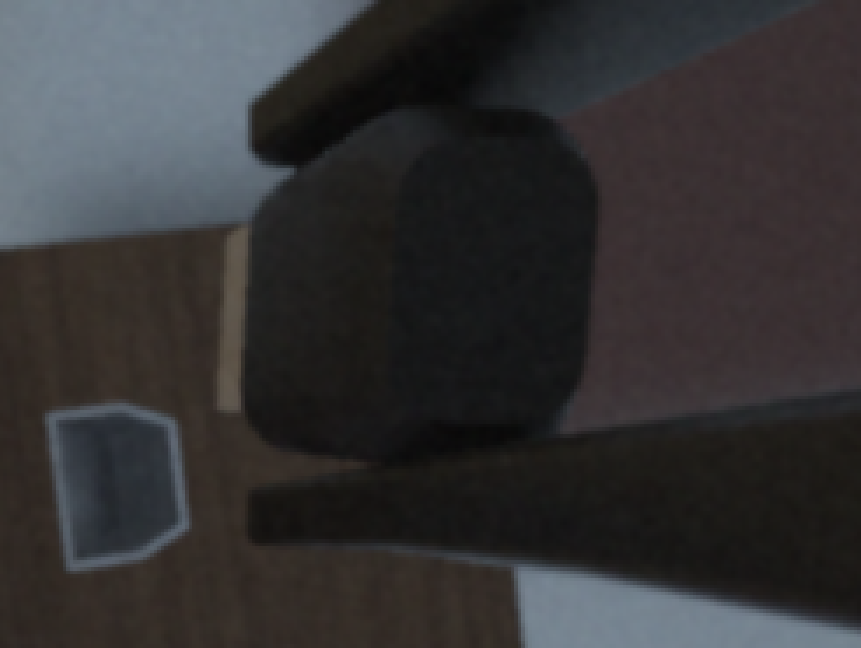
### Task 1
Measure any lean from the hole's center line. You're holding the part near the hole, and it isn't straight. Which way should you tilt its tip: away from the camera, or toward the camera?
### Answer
toward

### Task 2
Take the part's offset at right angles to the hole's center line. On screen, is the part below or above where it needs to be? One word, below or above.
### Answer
above

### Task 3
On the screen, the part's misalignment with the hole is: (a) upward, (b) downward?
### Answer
(a) upward

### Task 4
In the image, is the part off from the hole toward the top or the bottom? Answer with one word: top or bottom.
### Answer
top

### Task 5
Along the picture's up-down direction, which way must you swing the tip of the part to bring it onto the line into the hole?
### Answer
Downward

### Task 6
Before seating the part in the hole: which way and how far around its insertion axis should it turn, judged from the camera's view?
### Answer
counterclockwise 9°

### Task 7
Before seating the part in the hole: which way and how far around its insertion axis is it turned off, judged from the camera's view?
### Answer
clockwise 9°

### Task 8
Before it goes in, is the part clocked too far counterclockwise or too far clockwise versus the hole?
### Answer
clockwise

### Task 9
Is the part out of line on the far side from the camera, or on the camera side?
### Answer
On the far side from the camera, 4 mm.

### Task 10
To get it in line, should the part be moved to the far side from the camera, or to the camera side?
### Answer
To the camera side, 4 mm.
